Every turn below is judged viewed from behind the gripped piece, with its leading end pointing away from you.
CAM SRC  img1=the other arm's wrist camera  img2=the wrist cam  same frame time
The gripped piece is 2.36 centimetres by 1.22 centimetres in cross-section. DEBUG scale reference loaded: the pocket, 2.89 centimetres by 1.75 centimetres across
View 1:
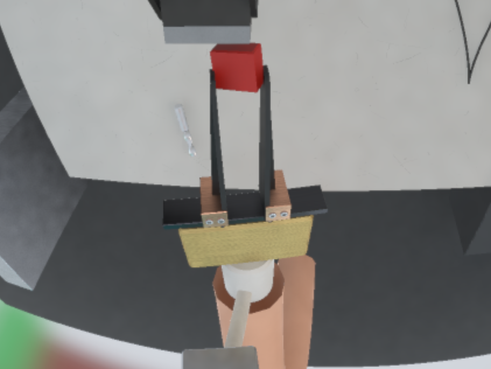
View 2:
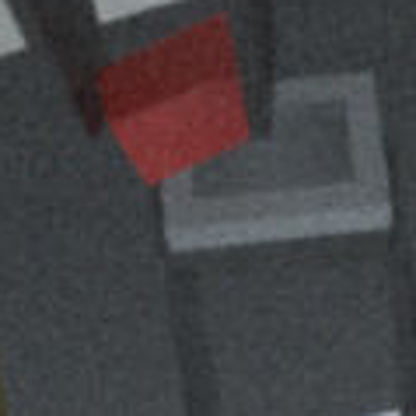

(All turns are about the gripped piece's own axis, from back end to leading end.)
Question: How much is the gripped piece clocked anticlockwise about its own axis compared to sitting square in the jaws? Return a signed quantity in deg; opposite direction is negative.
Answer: 26.2
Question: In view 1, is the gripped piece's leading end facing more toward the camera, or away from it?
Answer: Toward
